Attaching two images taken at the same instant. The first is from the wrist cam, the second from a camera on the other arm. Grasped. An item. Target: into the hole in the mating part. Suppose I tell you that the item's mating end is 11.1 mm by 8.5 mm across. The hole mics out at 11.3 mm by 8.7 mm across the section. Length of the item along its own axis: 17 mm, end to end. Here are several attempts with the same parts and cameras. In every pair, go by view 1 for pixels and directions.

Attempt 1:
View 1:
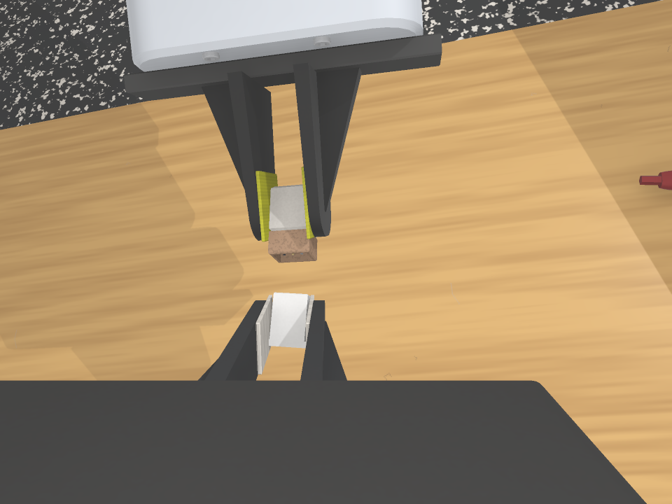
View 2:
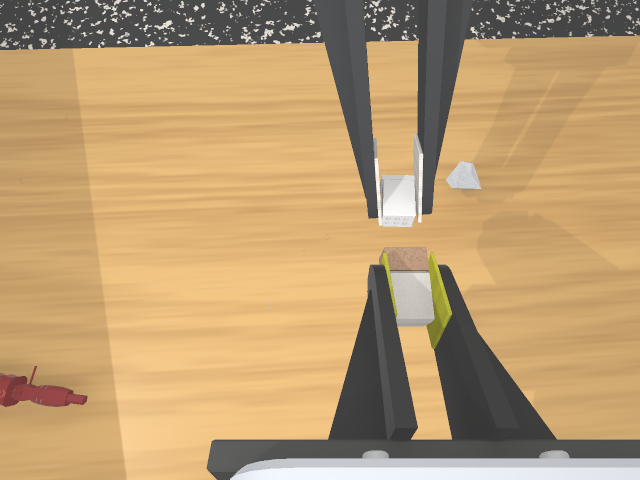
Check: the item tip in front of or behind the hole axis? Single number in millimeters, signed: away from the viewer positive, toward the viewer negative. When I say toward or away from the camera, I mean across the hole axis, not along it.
+1
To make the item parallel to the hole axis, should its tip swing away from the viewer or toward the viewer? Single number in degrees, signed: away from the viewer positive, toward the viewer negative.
+6
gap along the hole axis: 12 mm

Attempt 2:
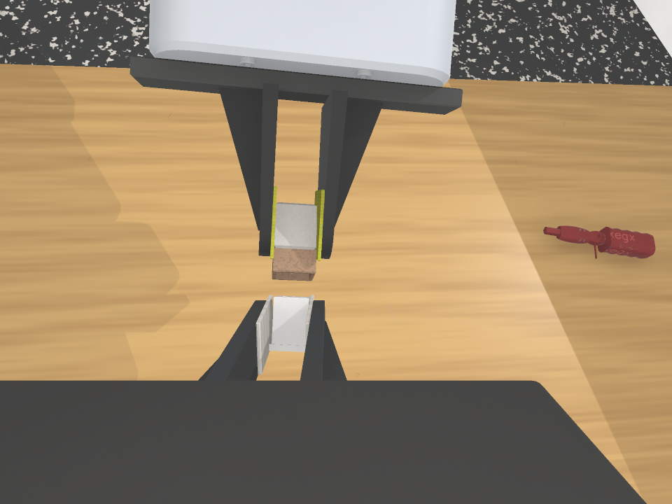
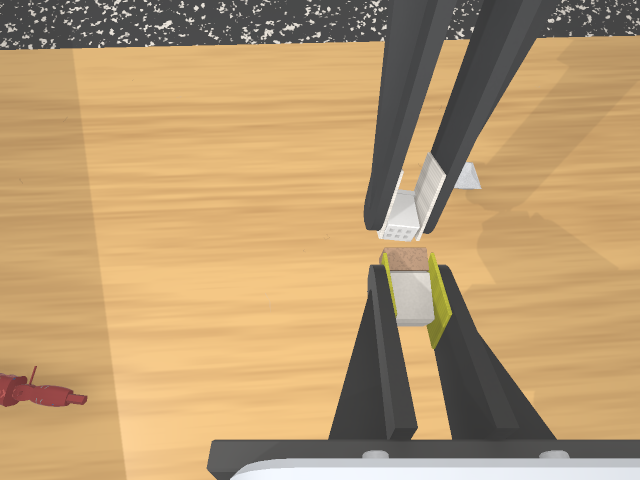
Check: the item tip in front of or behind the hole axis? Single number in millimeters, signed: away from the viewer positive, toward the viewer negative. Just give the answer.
0
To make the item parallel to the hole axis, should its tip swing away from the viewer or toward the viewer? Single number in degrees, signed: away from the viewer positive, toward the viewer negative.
+15
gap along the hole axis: 7 mm

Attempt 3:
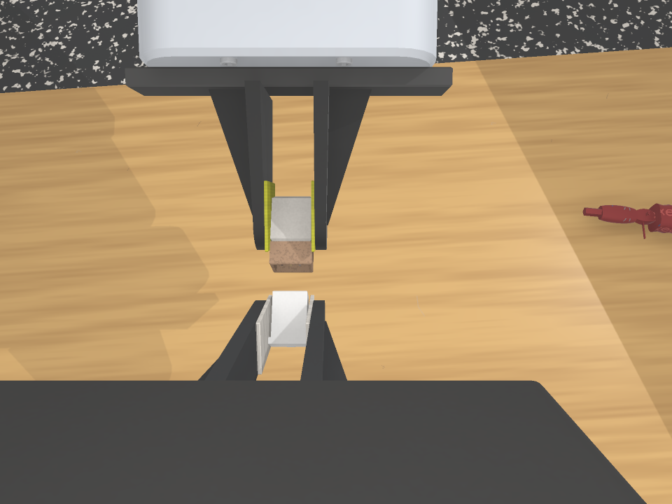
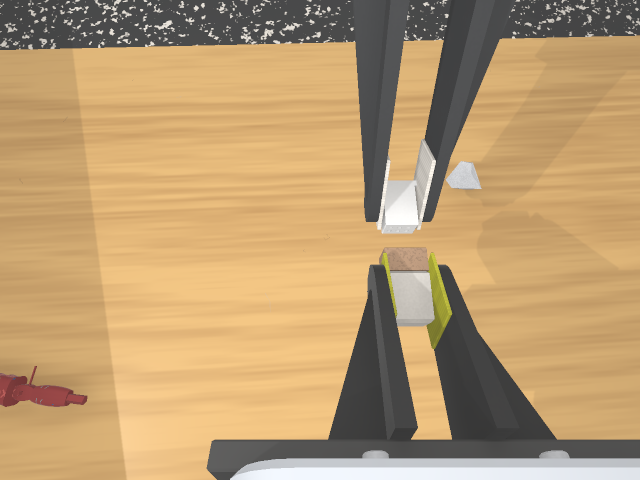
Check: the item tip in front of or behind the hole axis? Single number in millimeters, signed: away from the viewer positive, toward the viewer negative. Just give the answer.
0
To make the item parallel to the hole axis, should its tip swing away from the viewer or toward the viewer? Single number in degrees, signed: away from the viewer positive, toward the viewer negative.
0
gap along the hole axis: 8 mm

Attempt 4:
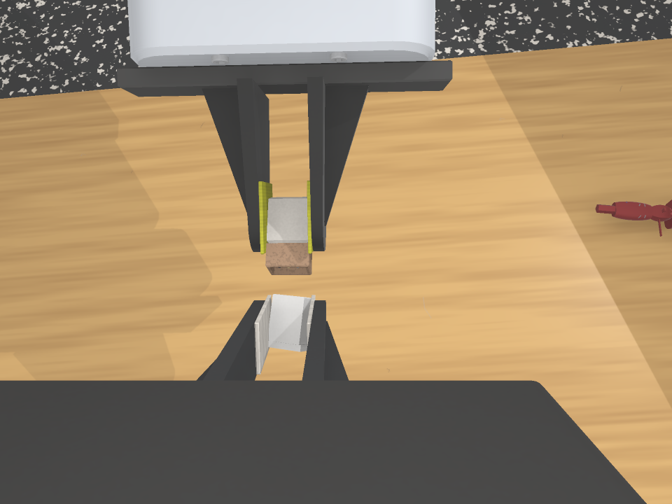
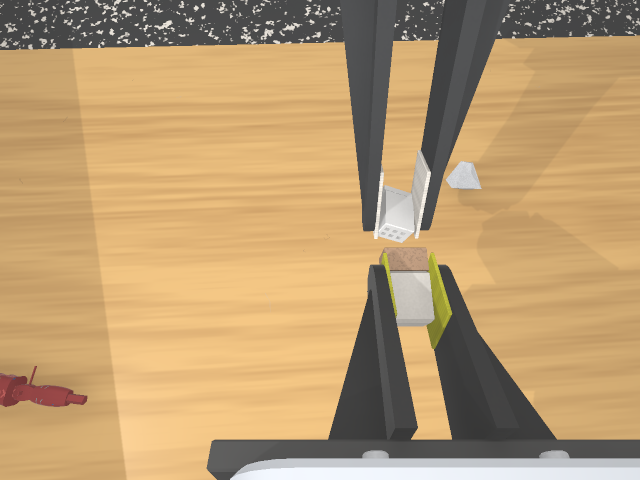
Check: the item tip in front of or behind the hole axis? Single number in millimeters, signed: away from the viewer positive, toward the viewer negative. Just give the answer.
+2
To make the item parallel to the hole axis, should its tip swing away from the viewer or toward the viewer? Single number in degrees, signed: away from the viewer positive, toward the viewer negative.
+12
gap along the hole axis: 8 mm

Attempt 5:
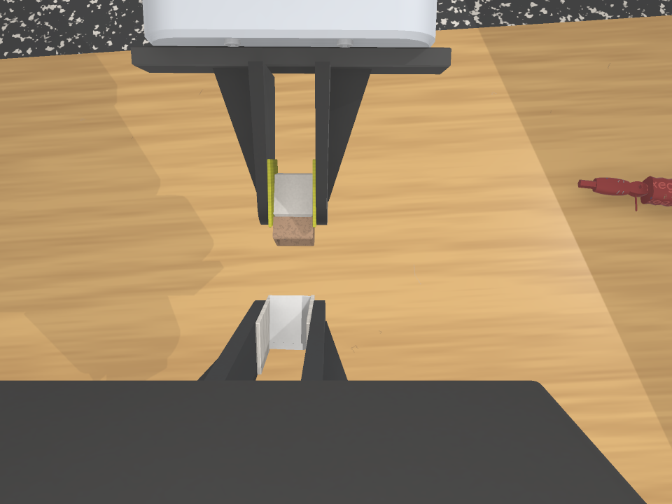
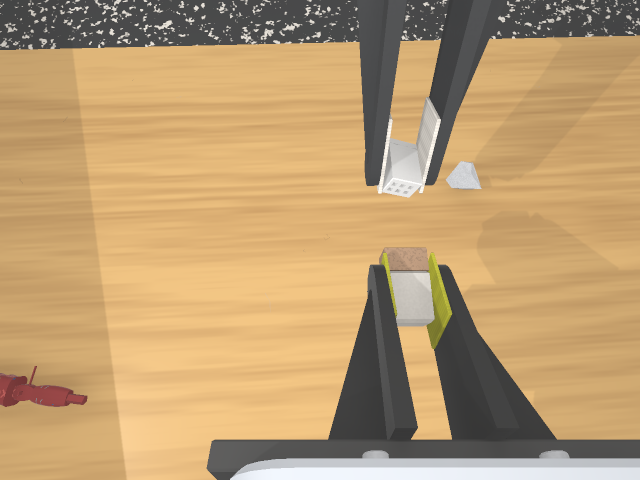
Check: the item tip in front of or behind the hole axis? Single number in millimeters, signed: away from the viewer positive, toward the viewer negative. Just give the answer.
-8
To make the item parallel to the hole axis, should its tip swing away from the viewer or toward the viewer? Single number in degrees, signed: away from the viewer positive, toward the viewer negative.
+6
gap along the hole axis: 20 mm

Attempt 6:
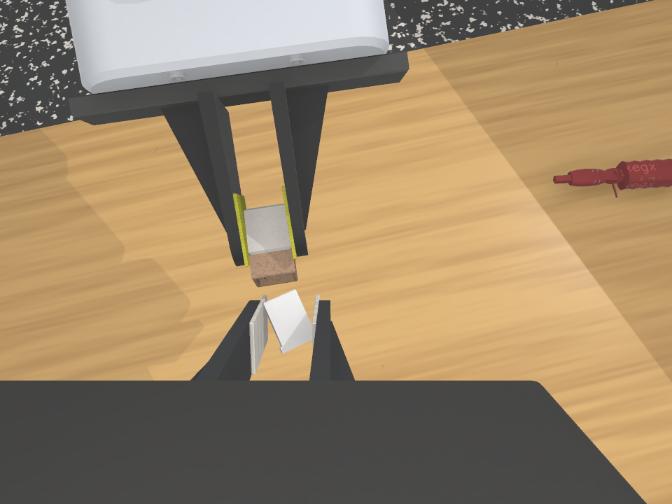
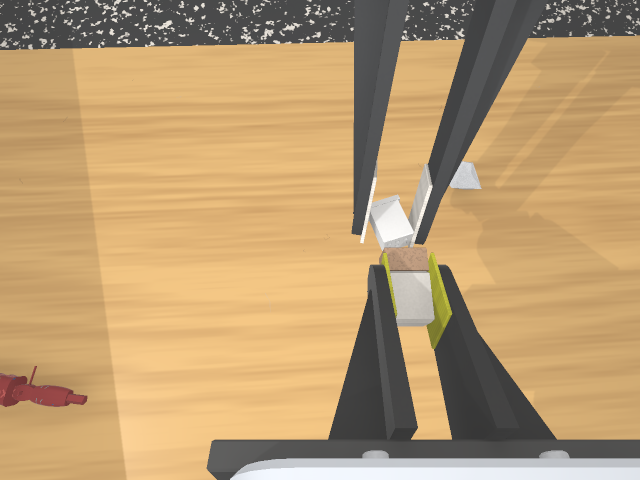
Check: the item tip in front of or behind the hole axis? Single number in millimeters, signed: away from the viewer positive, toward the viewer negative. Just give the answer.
+4
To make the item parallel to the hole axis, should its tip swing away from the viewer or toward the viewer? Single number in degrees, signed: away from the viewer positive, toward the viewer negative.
+9
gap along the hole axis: 5 mm
